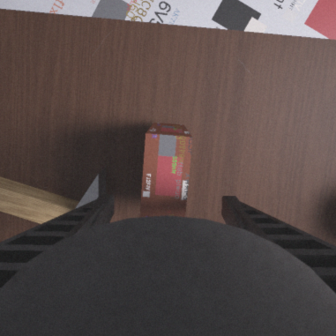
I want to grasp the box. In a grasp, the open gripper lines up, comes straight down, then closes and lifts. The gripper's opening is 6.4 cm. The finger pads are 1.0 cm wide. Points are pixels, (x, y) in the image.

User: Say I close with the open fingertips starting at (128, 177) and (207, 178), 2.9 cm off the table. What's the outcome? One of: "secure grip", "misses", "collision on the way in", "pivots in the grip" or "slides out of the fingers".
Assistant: secure grip
